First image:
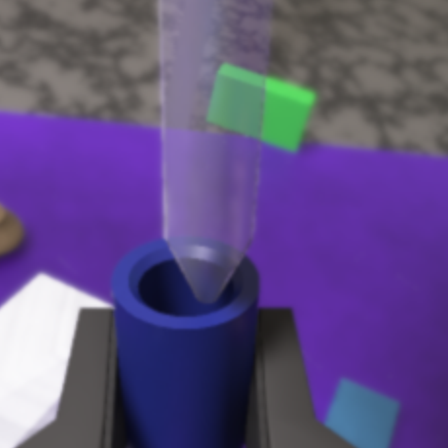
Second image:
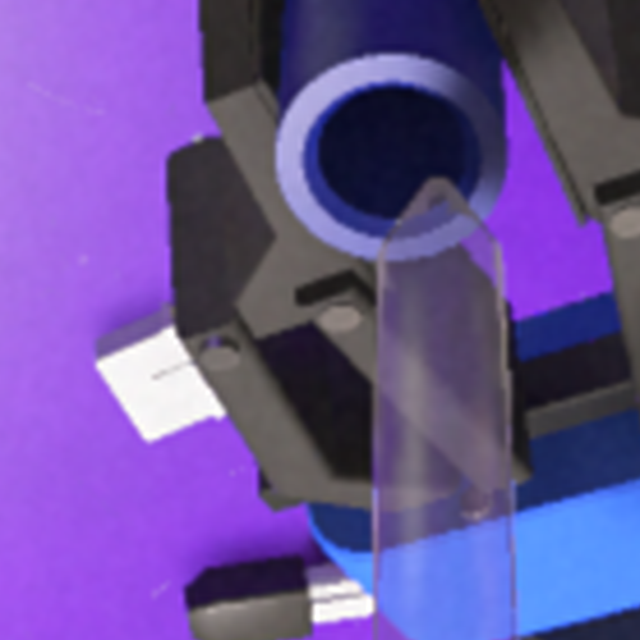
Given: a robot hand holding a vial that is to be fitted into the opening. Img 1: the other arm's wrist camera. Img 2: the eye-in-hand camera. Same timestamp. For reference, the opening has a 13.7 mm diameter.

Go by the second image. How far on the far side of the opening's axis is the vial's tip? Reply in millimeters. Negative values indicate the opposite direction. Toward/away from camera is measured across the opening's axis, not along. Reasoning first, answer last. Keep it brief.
The second image: tip at (438, 190), opening at (392, 163)
The first image: tip at (207, 296), opening at (185, 279)
Let g be the gap along the axis, d the offset away from the second image's camera, and s the offset to the right in the second image
s ≈ 4.2 mm
In the second image it looks 2.2 mm out along the axis: 0.59 g + 0.81 d - 0.02 s = 2.2
In the first image it looks -2.4 mm out along the axis: 0.79 g - 0.57 d - 0.22 s = -2.4
Solving: g = 0.1 mm, d = 2.7 mm
Final answer: +2.7

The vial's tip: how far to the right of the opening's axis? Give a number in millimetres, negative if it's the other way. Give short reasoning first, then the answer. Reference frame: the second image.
Tip at (438, 190), opening at (392, 163)
Gap along the axis ≈ 0.2 mm
Pushed straight in, it lands at (438, 189)
Its miss has a component of 46.4 px right
Scale that way ≈ 10.95 px/mm
Offset = 46.4 / 10.95 = 4.2 mm
Final answer: +4.2
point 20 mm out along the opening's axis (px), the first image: (185, 144)
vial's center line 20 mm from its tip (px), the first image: (211, 161)
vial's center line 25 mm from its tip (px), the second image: (441, 383)
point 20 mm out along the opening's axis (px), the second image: (391, 316)
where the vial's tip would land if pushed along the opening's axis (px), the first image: (207, 297)
